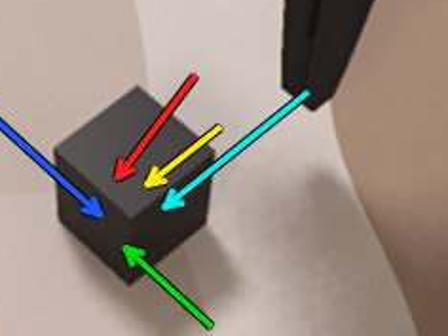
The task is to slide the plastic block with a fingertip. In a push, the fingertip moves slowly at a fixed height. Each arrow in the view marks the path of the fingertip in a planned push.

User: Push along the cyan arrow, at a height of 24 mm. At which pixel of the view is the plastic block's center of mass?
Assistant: [133, 187]

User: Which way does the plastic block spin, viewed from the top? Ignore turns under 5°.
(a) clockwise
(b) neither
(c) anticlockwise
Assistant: a
